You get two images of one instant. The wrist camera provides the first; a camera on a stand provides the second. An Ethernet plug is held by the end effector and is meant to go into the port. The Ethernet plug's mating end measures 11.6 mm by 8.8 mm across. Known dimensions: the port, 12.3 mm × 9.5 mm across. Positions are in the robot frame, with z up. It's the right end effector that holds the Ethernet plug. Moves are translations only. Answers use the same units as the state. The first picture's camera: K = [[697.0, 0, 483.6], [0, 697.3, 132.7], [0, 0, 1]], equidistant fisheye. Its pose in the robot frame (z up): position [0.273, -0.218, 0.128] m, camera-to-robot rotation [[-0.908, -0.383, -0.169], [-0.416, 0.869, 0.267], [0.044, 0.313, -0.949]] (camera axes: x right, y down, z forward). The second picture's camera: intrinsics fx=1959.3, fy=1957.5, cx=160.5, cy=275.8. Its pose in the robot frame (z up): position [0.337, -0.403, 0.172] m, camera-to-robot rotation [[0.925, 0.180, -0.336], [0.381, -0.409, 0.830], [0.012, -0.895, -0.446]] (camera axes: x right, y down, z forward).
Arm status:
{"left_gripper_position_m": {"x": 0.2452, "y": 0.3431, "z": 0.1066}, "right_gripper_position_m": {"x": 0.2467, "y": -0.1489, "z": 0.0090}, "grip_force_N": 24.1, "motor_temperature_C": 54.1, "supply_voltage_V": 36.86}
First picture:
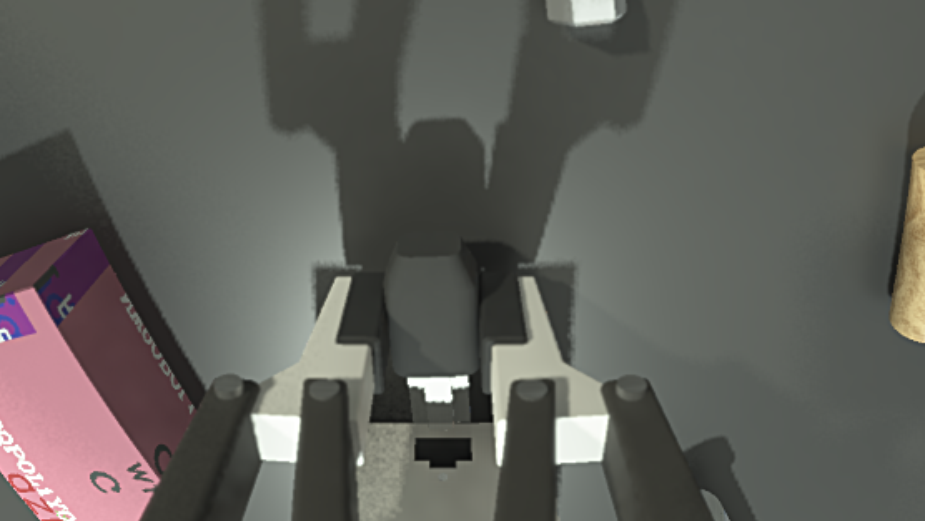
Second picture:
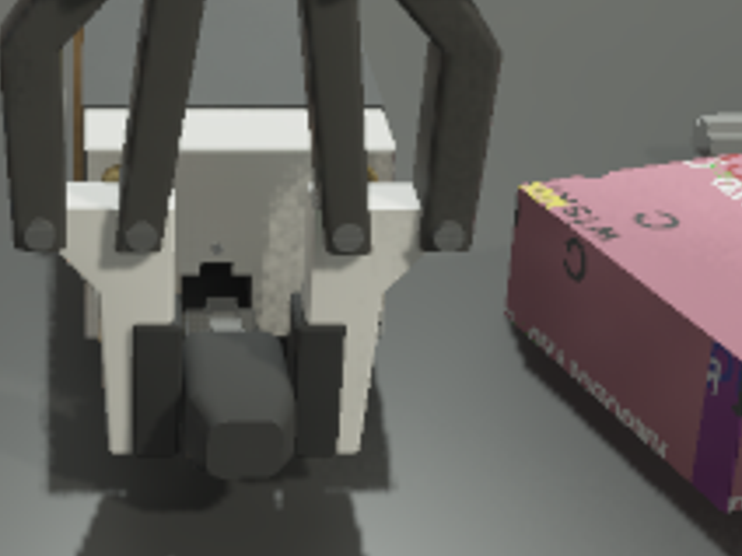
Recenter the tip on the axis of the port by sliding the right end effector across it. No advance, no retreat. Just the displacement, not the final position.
{"x": 0.0000, "y": 0.0000, "z": 0.0011}
